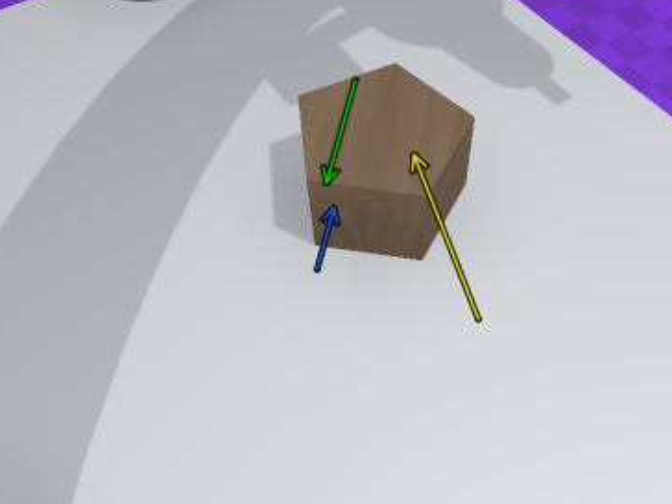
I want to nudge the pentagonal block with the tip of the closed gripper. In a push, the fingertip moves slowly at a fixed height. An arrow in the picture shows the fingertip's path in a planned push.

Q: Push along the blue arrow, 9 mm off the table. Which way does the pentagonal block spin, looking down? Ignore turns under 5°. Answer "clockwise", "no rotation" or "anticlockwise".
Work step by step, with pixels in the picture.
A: The push goes from (317, 270) to (334, 207).
In the picture, it goes mostly up.
The center of mass is at (380, 162). Projected to the push's height, it's at (380, 182).
The push's line passes left of the center of mass.
Pushing up, left of the center of mass, turns it clockwise.
Answer: clockwise
